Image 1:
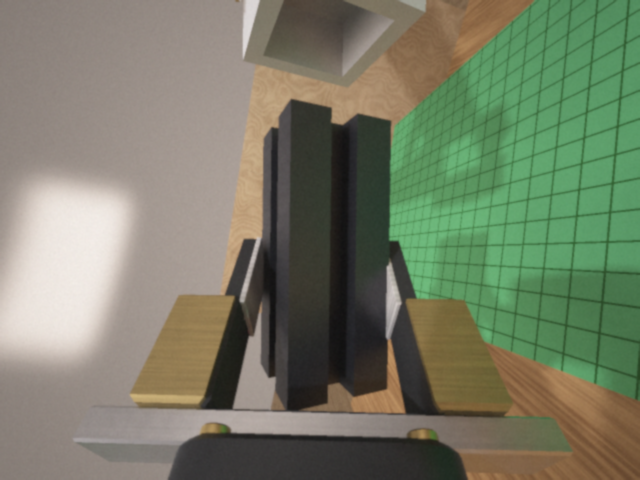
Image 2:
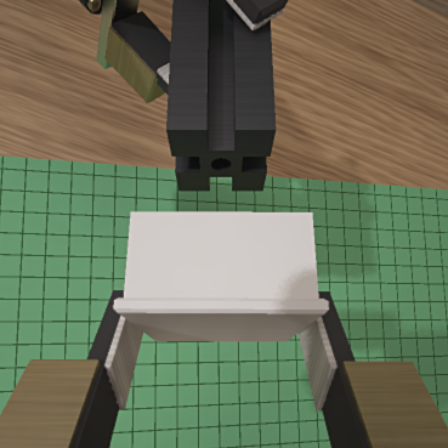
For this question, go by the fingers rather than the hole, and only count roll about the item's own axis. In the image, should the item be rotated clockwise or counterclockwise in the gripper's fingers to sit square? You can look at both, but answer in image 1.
counterclockwise

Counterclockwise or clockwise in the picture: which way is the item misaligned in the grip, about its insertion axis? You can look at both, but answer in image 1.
clockwise
